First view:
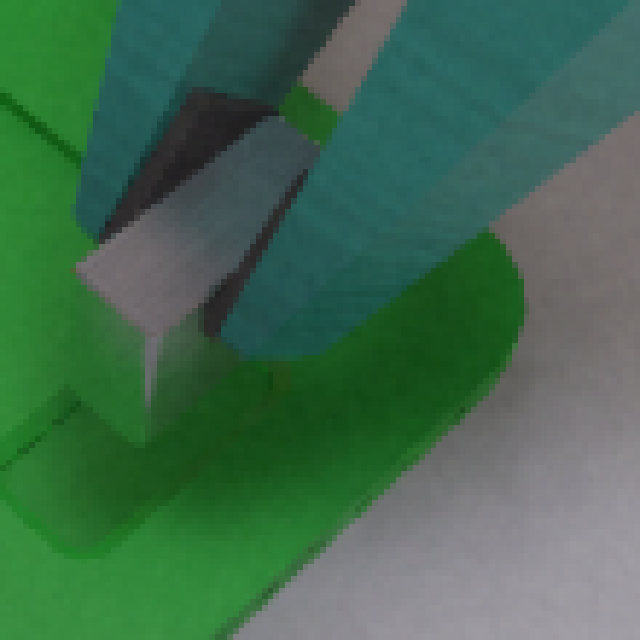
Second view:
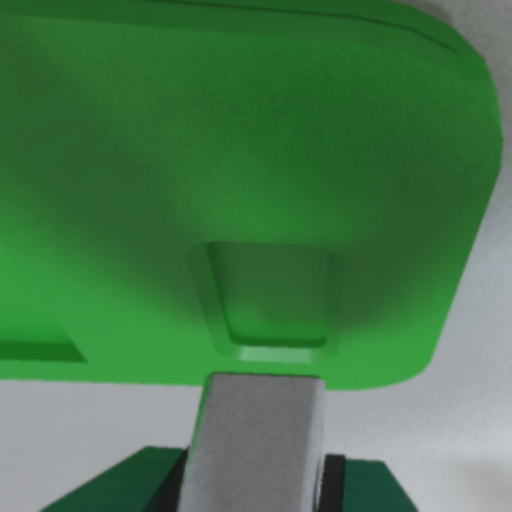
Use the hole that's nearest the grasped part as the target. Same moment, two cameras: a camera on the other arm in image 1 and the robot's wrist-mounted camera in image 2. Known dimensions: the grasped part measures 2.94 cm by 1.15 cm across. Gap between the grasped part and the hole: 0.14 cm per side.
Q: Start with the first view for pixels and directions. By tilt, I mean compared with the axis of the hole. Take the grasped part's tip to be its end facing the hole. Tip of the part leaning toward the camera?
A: Yes
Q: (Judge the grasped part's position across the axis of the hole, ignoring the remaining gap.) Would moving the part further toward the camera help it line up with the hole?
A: Yes
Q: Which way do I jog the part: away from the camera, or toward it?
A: toward
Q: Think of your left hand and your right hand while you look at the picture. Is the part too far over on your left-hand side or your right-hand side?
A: It's too far over on the right-hand side.
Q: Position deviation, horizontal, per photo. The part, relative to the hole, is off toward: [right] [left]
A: Right
